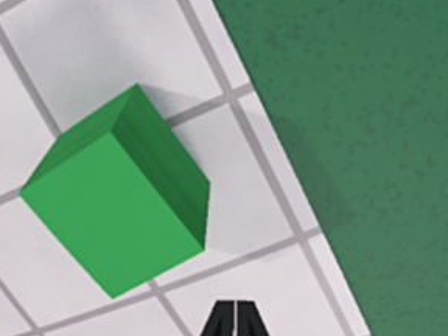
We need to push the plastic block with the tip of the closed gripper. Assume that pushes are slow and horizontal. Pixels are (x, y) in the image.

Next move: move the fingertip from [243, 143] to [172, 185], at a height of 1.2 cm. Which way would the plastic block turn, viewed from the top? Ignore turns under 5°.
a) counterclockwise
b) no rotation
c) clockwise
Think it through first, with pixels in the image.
In the image, it goes mostly left.
The center of mass is at [123, 188]. Projected to the push's height, it's at [127, 176].
The push's line passes below the center of mass.
Pushing left, below the center of mass, turns it clockwise.
Answer: c
